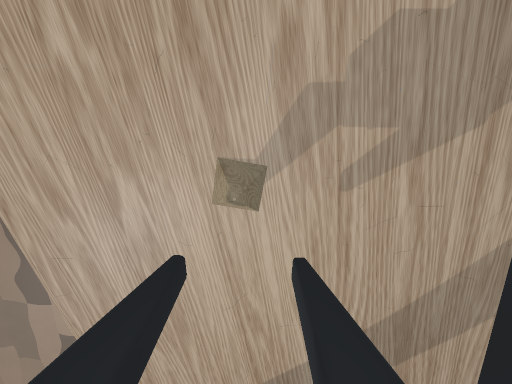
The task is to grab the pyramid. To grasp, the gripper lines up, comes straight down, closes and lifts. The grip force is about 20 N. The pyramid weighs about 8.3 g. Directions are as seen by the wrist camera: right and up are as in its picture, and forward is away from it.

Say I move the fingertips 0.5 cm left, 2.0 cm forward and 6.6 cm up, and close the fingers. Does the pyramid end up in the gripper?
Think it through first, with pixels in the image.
Open fingertips: [188, 153] and [278, 155]
Their height above the table: 1.5 cm
Way in: clear.
Between the pads: nothing. They close 0.7 cm to the side of it.
Answer: No
